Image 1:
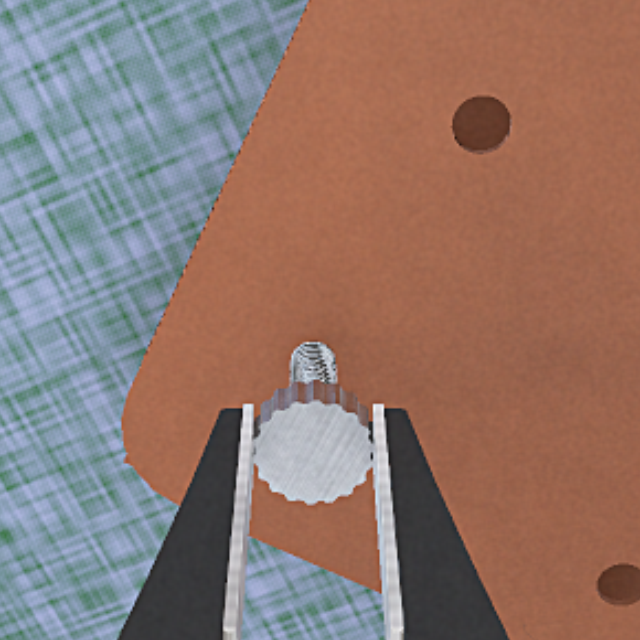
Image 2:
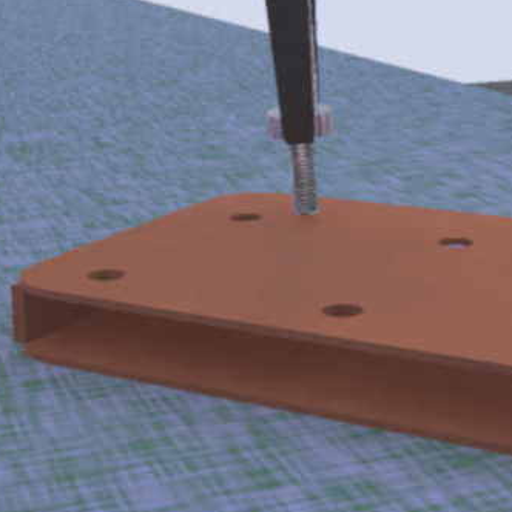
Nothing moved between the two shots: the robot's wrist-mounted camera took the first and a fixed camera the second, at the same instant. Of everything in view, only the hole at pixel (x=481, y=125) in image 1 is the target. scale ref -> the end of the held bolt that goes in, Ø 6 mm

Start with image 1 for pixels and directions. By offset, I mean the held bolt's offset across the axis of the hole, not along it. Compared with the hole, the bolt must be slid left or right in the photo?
Right

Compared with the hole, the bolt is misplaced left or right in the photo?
Left

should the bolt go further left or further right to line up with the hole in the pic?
further right

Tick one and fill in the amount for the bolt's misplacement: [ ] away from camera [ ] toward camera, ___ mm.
Away from camera, 31.3 mm

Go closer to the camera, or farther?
Closer.

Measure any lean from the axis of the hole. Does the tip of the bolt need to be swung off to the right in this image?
Yes.

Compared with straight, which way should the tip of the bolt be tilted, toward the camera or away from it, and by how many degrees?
Away from the camera, 3°

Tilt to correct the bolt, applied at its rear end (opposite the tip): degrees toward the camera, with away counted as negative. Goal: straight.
3°
